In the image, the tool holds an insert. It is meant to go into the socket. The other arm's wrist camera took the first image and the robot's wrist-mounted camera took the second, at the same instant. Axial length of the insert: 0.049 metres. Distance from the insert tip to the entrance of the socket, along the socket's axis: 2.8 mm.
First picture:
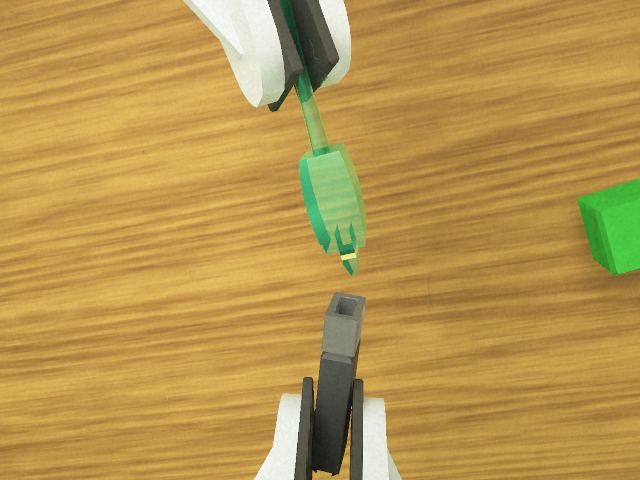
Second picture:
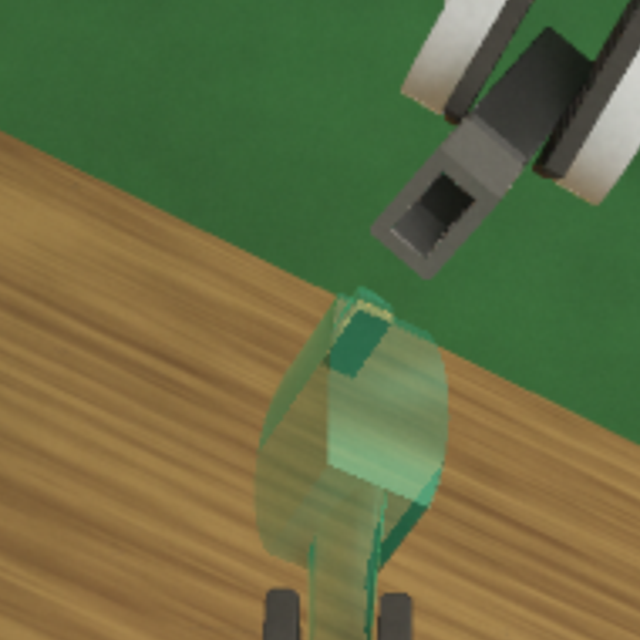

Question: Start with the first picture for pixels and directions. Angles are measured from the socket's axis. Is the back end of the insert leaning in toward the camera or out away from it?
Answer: away
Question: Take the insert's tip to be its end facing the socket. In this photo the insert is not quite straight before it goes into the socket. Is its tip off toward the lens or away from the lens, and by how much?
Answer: Toward the lens, 3°
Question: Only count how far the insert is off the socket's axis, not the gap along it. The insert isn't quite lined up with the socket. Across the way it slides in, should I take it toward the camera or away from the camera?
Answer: toward
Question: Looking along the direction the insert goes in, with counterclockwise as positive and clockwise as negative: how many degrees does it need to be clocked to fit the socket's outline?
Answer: -6°
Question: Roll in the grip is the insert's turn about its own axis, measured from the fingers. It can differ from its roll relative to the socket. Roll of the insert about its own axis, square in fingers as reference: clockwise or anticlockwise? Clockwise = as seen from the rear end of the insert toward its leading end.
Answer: Clockwise
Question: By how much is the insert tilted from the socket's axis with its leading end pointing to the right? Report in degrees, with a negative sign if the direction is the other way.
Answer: +21
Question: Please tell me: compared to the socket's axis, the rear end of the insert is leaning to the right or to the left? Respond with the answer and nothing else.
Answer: Left
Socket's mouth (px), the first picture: (346,305)
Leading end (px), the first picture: (355,272)
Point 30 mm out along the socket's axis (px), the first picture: (366,135)
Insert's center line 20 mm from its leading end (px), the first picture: (326,170)
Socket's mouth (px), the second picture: (433,215)
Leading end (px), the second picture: (358,301)
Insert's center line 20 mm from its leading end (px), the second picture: (348,492)
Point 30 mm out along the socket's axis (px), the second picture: (285,395)
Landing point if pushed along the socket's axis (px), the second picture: (370,286)
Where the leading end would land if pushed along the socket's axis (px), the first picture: (353,286)
